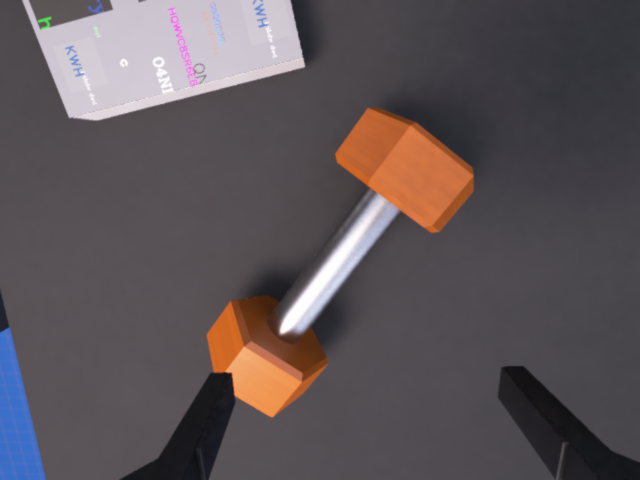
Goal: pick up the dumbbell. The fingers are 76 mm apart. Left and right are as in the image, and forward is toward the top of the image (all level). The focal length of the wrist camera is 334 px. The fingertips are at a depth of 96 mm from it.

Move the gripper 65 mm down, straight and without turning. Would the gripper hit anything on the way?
No.

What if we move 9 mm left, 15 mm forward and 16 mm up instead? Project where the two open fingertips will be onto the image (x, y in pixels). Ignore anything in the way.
[170, 379] and [503, 371]

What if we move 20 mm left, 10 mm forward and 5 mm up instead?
[154, 368] and [438, 362]

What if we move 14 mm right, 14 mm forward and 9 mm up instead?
[275, 364] and [582, 358]
